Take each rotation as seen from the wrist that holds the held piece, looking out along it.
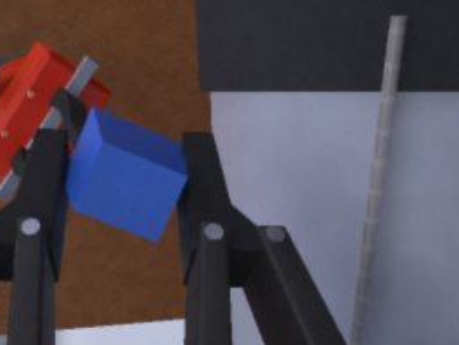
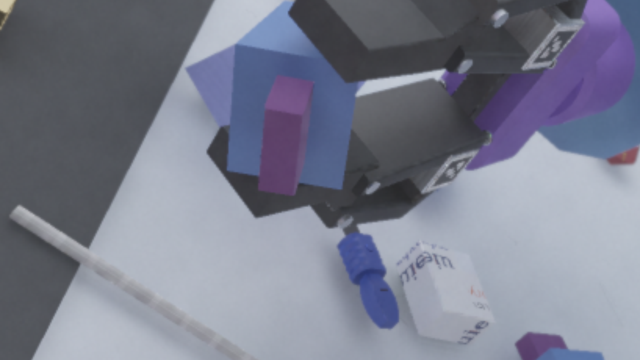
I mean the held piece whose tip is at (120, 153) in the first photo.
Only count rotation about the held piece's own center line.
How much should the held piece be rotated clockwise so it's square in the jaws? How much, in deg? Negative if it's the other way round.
-22
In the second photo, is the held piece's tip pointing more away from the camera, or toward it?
toward
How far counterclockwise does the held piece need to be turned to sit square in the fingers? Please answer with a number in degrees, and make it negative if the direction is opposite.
22
